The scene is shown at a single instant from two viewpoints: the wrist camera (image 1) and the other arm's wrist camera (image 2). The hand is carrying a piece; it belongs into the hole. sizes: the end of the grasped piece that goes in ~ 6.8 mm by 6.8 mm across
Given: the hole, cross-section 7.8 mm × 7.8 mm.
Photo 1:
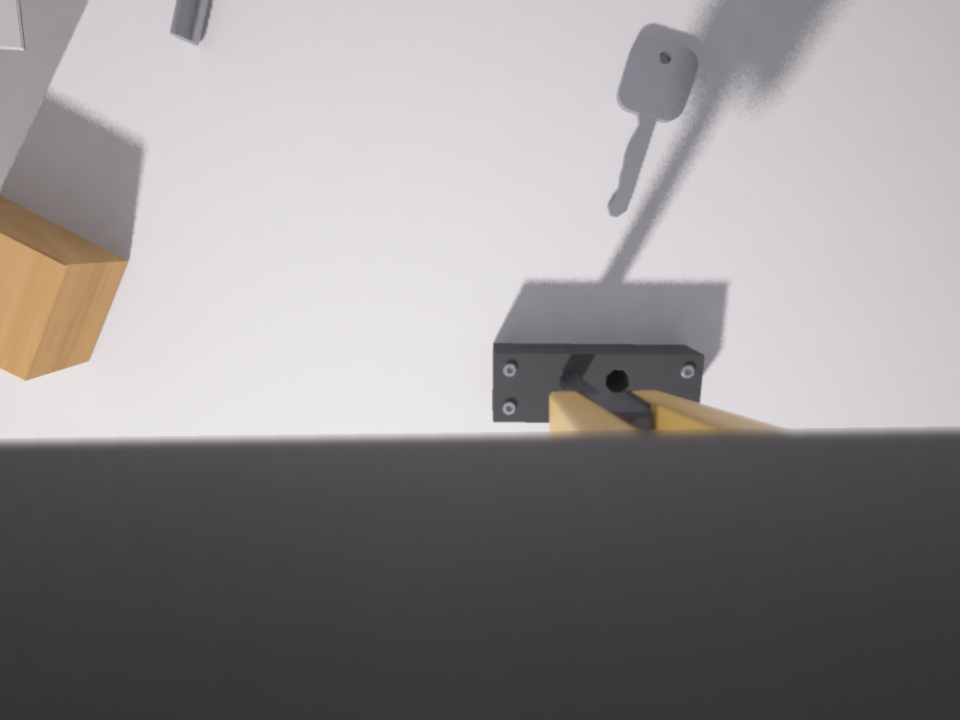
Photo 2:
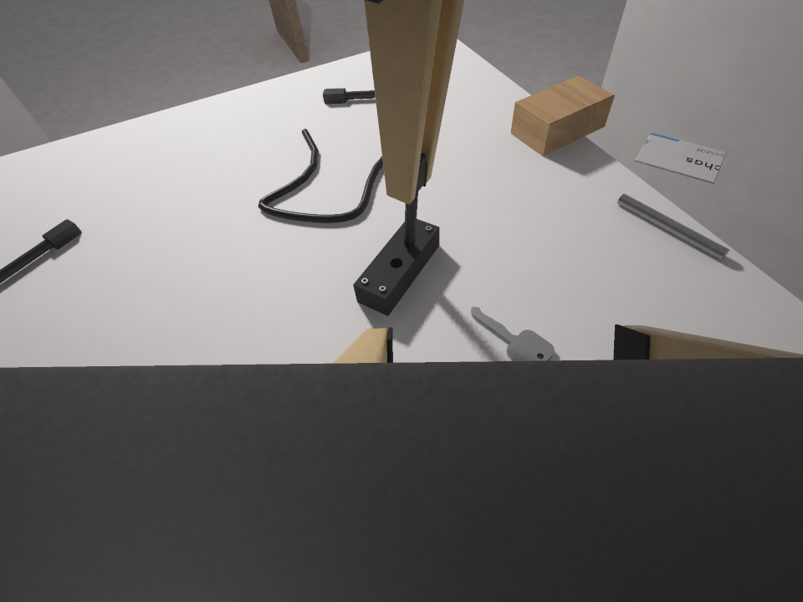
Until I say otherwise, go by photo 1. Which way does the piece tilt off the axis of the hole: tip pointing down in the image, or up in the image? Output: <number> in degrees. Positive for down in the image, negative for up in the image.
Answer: 6
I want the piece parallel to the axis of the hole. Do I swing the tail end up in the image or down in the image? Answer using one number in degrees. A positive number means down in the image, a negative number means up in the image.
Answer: 6
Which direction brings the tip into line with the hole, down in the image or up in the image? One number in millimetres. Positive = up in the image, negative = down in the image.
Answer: 0
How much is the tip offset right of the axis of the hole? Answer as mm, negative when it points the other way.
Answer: -17
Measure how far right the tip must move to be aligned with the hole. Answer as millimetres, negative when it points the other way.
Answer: 17
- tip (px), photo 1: [569, 381]
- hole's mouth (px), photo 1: [617, 381]
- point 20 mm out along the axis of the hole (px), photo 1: [633, 397]
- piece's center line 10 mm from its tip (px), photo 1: [574, 386]
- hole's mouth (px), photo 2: [396, 263]
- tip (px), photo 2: [409, 244]
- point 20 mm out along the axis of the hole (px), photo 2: [394, 241]
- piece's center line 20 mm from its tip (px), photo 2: [410, 223]
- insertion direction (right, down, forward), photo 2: [0.07, 0.60, 0.80]
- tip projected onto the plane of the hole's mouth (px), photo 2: [409, 246]
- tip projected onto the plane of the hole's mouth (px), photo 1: [568, 380]
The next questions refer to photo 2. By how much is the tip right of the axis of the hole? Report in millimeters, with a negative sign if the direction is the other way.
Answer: 10
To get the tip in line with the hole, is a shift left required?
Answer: yes
